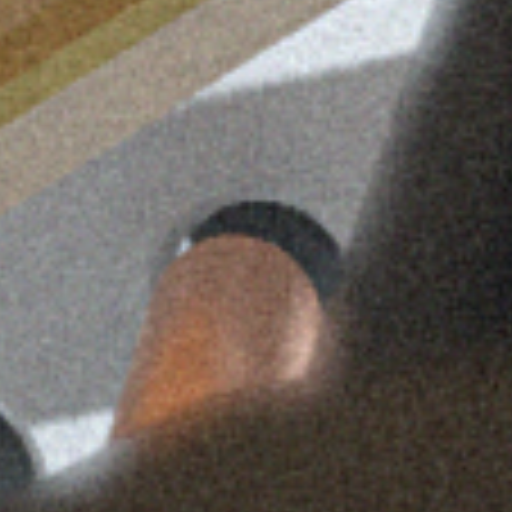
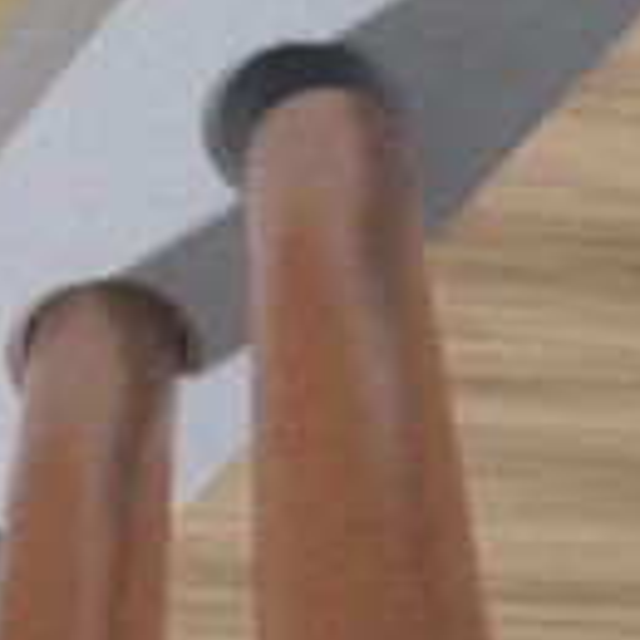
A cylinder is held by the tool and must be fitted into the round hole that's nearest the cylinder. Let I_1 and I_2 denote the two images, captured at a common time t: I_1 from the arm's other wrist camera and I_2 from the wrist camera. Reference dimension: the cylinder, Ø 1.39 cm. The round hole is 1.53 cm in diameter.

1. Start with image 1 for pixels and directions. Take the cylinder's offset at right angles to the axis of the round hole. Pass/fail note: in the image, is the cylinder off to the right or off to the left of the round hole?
Off to the left

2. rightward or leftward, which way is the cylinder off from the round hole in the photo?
leftward
